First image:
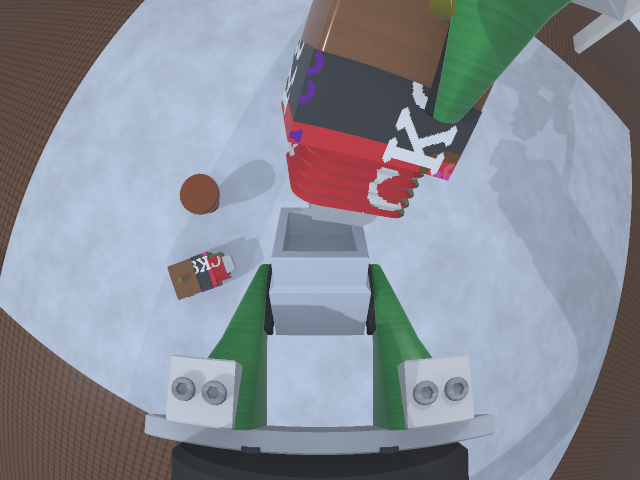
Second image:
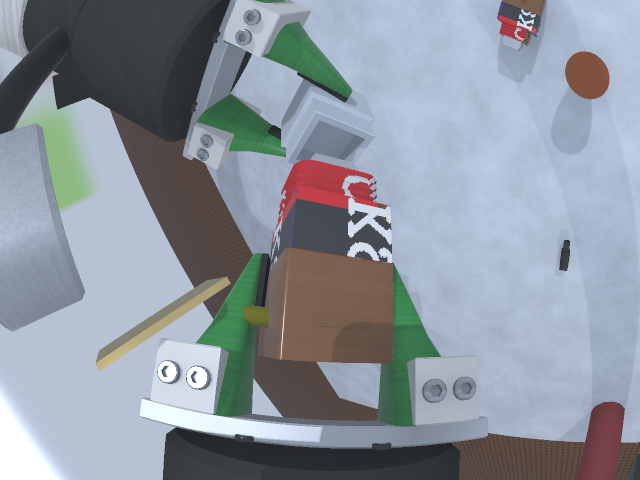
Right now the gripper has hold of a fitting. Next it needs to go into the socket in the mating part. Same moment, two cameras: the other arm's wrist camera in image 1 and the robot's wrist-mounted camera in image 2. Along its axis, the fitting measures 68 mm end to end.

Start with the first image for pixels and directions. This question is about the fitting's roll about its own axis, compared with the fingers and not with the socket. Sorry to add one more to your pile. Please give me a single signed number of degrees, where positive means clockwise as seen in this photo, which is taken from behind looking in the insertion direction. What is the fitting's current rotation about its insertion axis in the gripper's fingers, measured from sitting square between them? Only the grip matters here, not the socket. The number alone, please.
18
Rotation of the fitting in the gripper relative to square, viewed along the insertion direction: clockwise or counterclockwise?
Clockwise
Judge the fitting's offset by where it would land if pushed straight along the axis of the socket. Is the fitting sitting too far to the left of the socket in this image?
No
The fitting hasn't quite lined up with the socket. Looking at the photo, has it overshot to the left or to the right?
It has overshot to the right.
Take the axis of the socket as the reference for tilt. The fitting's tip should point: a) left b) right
b
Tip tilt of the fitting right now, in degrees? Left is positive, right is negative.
+16°
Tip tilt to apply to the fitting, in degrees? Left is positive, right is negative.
-16°
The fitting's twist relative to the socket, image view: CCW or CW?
CCW
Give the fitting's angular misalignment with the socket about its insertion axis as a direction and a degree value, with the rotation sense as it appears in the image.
anticlockwise 9 deg
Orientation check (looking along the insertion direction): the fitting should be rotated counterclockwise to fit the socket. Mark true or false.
False
